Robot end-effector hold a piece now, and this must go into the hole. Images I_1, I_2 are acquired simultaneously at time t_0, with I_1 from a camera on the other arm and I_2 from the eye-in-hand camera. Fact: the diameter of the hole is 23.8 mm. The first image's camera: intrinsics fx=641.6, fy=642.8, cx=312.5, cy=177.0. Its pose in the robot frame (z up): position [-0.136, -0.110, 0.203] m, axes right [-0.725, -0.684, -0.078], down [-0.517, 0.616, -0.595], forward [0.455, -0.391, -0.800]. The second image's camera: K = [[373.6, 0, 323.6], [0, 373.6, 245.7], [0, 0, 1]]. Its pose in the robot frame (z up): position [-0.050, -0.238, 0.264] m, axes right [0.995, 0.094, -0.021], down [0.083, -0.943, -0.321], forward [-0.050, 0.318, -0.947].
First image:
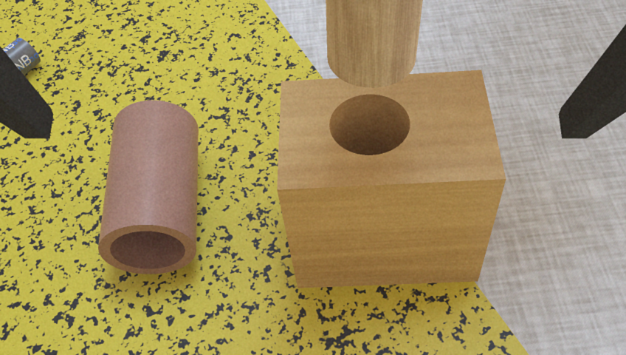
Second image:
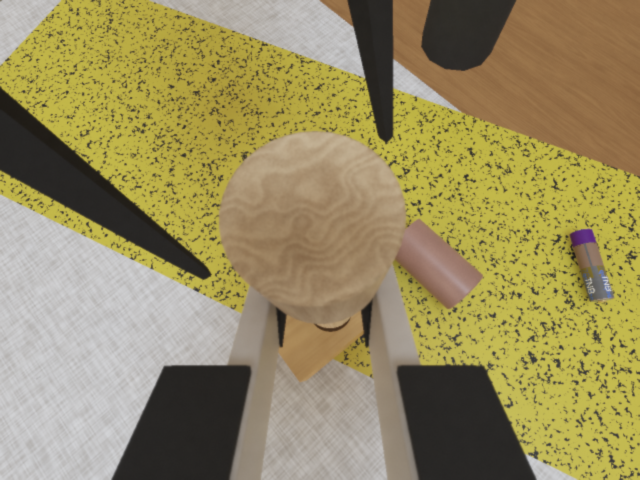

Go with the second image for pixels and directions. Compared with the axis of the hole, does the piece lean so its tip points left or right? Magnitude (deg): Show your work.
Tip at (329, 303)
50 mm back along its center line: (325, 283)
If it were straight, that would be at (329, 278)
The difference has a component of 3.2 px left
At about 2.83 px/mm, that's 3.2 / 2.83 = 1.1 mm
Its back end leans asin(1.1 / 50) = 1° that way, so its tip points right
Final answer: right, 1 degree
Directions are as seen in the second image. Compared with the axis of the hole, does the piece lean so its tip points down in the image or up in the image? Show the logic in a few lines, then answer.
Tip at (329, 303)
50 mm back along its center line: (325, 283)
If it were straight, that would be at (329, 278)
The difference has a component of 4.9 px down in the image
At about 2.76 px/mm, that's 4.9 / 2.76 = 1.8 mm
Its back end leans asin(1.8 / 50) = 2° that way, so its tip points up in the image
Final answer: up
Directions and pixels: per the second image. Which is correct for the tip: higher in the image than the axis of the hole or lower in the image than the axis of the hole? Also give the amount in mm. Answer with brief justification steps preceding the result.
Tip at (329, 303), hole at (330, 309)
Gap along the axis ≈ 25.7 mm
Pushed straight in, it lands at (330, 311)
Its miss has a component of 2.0 px down in the image
Scale that way ≈ 1.83 px/mm
Offset = 2.0 / 1.83 = 1.1 mm
Final answer: lower, 1.1 mm
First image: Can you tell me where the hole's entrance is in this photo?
(369, 123)
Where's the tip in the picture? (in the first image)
(371, 56)
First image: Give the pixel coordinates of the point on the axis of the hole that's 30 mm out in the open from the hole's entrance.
(368, 46)
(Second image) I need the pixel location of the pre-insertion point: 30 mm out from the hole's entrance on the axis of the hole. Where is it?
(330, 299)
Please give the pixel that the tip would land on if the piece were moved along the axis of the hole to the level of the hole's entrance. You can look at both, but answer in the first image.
(371, 121)
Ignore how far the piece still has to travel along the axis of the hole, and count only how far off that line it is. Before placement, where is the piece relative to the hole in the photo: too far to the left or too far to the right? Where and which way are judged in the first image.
It's too far to the right.
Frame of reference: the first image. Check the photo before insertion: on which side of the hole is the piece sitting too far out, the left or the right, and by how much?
The right, 0.7 mm
